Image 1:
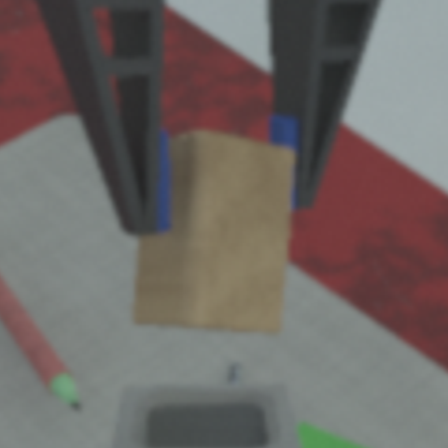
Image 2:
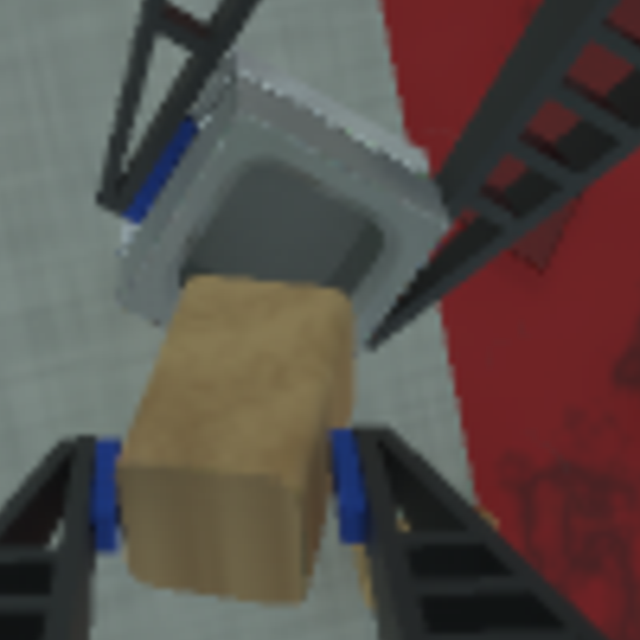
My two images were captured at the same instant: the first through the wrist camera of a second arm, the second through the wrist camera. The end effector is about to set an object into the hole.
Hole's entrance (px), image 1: x=205, y=417
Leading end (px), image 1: x=205, y=328
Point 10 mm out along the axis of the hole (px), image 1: x=204, y=357
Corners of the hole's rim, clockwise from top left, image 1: x=147, y=394, x=263, y=393, x=271, y=443, x=141, y=445
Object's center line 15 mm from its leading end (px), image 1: x=212, y=230
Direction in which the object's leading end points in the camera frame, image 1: [-0.07, 1.00, 0.04]
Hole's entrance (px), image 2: x=281, y=266
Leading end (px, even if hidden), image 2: x=270, y=344
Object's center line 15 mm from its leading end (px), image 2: x=240, y=442
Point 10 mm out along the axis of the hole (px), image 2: x=286, y=306
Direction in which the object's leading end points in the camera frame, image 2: [0.24, -0.62, 0.75]
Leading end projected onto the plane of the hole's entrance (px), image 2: x=265, y=288
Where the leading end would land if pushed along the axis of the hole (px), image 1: x=206, y=409

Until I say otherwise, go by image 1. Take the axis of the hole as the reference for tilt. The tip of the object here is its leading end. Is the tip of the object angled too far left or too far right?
Too far left

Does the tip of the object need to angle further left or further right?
Further right

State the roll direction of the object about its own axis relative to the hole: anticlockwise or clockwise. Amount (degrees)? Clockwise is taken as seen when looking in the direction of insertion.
33 degrees anticlockwise

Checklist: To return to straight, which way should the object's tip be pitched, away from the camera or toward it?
The tip should be pitched 20° away from the camera.

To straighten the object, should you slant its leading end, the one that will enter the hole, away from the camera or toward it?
away

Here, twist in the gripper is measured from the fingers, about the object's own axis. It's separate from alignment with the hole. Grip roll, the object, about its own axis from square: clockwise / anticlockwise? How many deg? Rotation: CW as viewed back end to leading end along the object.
2 degrees anticlockwise

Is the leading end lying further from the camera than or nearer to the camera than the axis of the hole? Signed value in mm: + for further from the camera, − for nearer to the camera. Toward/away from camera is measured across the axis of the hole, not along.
3.3

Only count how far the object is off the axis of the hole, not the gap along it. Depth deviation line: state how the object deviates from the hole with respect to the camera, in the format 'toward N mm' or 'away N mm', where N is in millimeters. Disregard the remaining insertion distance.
away 3.3 mm

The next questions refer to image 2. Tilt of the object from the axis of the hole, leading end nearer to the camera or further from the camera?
Nearer

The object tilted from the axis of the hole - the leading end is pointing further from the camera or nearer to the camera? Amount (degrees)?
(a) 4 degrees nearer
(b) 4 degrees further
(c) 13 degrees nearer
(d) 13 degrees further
c

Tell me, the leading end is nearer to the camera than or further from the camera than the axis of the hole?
Further
